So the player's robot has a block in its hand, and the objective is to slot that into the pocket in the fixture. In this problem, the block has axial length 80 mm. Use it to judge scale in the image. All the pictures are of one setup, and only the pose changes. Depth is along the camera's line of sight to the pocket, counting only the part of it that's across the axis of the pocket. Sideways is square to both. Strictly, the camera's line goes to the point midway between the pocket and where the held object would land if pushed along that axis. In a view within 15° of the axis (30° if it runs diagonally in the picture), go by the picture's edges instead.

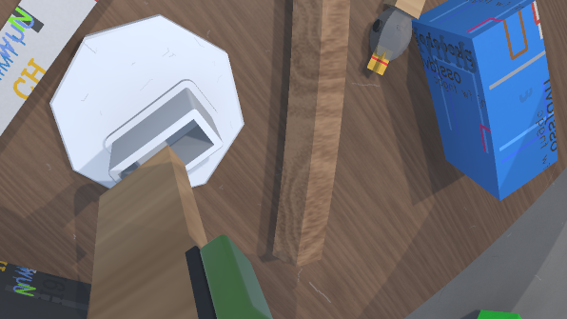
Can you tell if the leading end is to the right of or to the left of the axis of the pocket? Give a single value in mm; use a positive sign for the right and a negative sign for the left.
-6.3
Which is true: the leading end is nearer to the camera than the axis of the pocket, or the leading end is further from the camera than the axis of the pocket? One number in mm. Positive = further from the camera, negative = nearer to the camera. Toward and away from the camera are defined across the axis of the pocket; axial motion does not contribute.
4.1
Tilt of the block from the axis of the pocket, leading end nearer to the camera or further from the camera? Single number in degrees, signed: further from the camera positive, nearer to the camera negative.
1
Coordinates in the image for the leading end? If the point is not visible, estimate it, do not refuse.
(141, 179)
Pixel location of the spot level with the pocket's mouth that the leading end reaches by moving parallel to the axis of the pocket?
(141, 176)
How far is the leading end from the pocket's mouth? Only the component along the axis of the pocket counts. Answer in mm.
1.6 mm

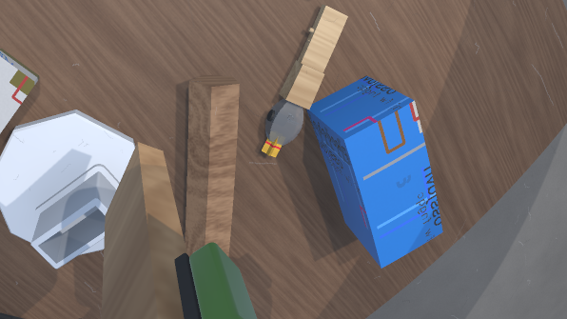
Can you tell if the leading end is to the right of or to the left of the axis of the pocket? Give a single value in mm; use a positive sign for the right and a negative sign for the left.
14.9
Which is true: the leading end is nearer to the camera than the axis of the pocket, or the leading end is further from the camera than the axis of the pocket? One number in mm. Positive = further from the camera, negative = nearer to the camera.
-29.8
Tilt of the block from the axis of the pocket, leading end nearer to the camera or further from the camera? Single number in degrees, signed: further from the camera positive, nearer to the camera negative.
0
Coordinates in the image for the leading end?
(133, 183)
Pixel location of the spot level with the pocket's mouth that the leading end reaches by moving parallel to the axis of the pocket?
(131, 152)
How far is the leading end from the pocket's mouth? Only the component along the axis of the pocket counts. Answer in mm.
20.9 mm

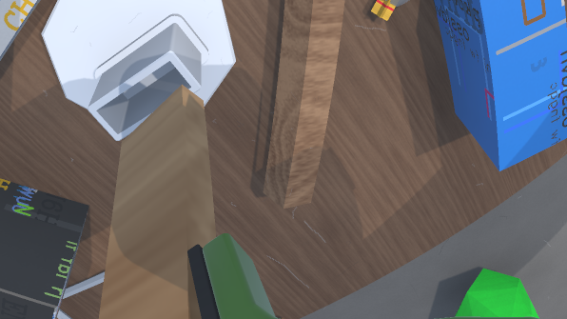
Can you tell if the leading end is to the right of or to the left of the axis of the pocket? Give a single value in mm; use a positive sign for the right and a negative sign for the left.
5.4
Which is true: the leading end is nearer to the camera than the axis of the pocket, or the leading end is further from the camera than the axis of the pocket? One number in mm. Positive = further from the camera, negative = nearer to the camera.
0.1
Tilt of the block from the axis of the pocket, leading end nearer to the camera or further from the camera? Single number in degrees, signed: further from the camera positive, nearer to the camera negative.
-4
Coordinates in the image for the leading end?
(161, 120)
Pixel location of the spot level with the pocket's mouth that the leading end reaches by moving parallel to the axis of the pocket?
(163, 103)
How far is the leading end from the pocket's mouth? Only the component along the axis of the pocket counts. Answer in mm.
8.2 mm

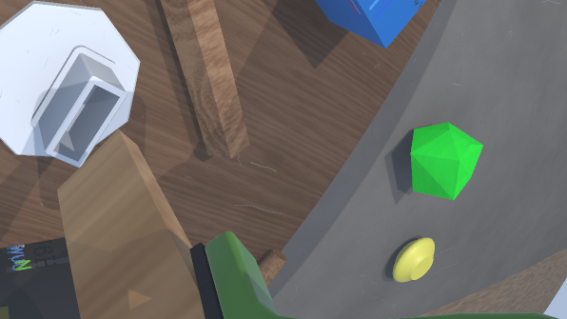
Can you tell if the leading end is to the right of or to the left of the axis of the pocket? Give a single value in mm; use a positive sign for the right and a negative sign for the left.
-1.6
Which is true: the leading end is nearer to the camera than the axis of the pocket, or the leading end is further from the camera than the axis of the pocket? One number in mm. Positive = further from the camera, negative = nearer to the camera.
-1.6
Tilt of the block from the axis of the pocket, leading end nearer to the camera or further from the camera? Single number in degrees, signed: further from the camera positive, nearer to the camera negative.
5
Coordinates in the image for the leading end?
(96, 166)
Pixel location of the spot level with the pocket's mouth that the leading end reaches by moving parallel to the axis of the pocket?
(79, 121)
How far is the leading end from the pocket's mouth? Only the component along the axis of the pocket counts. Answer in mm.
24.7 mm

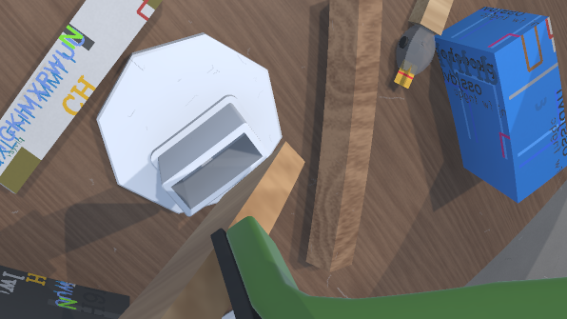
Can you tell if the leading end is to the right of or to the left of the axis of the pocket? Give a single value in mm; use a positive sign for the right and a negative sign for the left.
9.7
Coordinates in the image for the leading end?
(263, 178)
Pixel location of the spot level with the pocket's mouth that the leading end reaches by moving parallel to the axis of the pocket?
(252, 159)
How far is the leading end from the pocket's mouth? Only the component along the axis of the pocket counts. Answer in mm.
12.2 mm

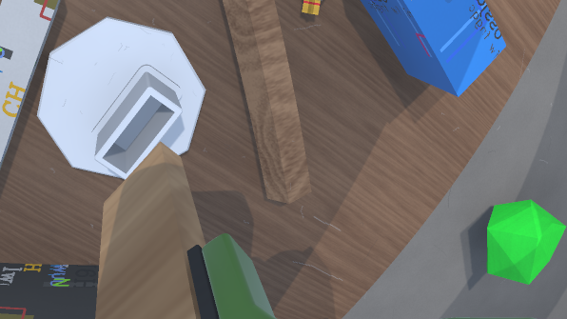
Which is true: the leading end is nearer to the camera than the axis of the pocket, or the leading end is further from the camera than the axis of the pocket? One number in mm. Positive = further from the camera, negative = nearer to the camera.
3.2
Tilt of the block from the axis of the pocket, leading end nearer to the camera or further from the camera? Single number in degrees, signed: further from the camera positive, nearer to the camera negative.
0
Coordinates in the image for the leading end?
(141, 179)
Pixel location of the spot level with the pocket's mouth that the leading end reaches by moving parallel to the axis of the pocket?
(138, 145)
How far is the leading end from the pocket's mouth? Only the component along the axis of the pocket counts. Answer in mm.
23.5 mm

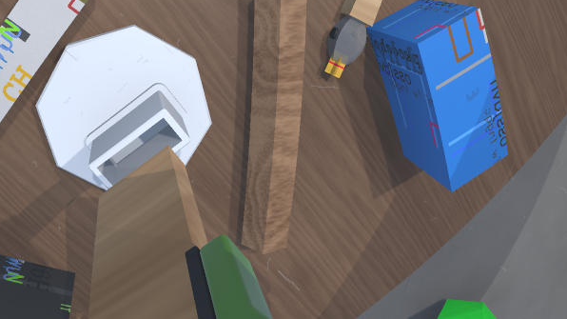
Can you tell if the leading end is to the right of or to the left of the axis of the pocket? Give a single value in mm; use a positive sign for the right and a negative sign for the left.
0.0
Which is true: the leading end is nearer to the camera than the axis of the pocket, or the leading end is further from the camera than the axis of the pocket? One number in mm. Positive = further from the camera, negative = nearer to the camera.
0.0
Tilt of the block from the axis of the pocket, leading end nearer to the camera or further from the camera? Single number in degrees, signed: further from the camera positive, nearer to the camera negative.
0
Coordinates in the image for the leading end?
(141, 179)
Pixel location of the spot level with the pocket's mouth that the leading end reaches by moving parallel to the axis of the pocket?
(139, 154)
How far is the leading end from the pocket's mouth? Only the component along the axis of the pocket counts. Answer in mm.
16.7 mm

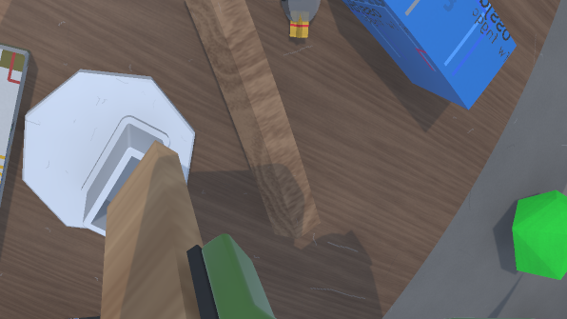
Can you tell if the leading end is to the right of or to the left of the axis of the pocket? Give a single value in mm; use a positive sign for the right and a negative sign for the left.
4.7
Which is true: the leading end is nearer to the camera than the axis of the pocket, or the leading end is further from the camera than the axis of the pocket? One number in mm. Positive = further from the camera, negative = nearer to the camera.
-9.8
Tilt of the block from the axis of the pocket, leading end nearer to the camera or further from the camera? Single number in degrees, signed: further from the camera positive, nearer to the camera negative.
0
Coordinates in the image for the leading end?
(141, 179)
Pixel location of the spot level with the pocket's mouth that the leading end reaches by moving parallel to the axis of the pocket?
(140, 164)
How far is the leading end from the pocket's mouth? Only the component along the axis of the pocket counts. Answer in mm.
9.7 mm
